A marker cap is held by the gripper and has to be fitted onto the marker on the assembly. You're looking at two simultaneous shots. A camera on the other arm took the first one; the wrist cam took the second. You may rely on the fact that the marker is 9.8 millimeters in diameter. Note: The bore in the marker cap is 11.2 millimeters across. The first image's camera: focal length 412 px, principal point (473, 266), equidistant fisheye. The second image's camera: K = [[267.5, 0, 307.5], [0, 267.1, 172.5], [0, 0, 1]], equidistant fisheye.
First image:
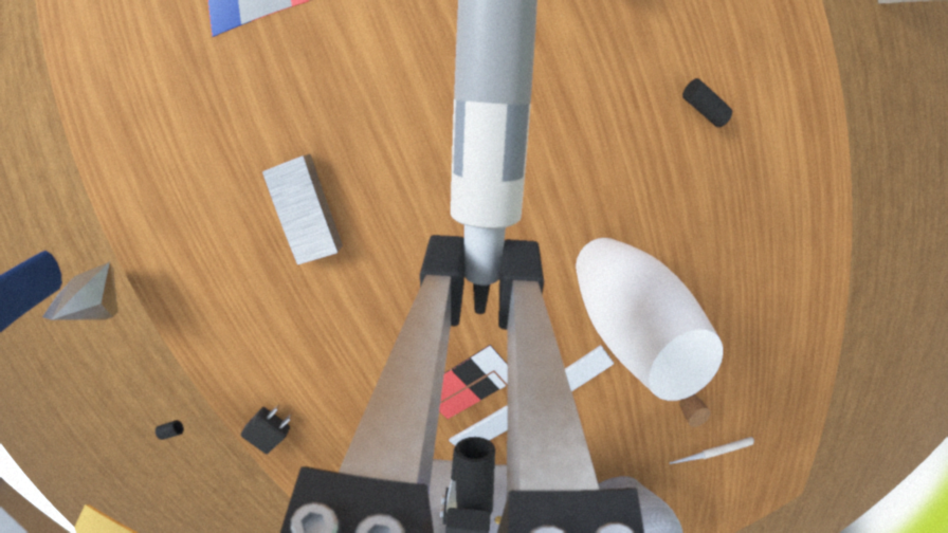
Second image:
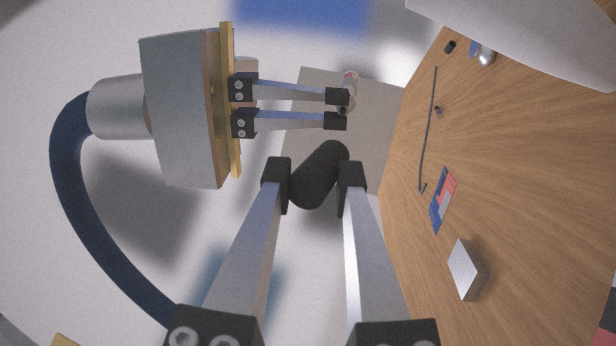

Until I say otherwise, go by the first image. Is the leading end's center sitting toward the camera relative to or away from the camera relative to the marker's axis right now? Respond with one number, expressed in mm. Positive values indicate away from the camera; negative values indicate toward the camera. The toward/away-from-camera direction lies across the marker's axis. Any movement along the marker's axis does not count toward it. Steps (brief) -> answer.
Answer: The first image: leading end at (474, 448), marker at (479, 311)
The second image: leading end at (333, 155), marker at (341, 114)
Let g be the gap along the axis, d the offset away from the first image's camera, and s the offset to the right in the first image
s ≈ 1.4 mm
In the first image it looks 49.6 mm out along the axis: 0.83 g - 0.55 d = 49.6
In the second image it looks 1.1 mm across the axis (right is positive): 0.99 d - 0.16 s = 1.1
Solving: g = 60.6 mm, d = 1.3 mm
Final answer: 1.3
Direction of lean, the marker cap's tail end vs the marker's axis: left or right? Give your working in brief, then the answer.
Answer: Leading end at (474, 448)
30 mm back along its center line: (474, 502)
If it were straight, that would be at (471, 491)
The difference has a component of 4.2 px right
At about 2.49 px/mm, that's 4.2 / 2.49 = 1.7 mm
Its tail end leans asin(1.7 / 30) = 3° that way, so its leading end points left
Final answer: right
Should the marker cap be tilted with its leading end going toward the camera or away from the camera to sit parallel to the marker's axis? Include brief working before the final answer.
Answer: Leading end at (474, 448)
30 mm back along its center line: (474, 502)
If it were straight, that would be at (471, 491)
The difference has a component of 11.9 px toward the camera
At about 2.04 px/mm, that's 11.9 / 2.04 = 5.8 mm
Its tail end leans asin(5.8 / 30) = 11° that way, so its leading end points away from the camera
Final answer: toward
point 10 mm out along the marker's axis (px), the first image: (478, 341)
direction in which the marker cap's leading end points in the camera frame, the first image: [0.00, -0.96, -0.28]
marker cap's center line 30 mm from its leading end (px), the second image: (308, 186)
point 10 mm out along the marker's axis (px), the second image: (340, 119)
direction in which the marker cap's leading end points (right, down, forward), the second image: [0.38, -0.43, 0.82]
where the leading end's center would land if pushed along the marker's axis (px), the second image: (343, 112)
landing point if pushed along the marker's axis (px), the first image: (485, 308)
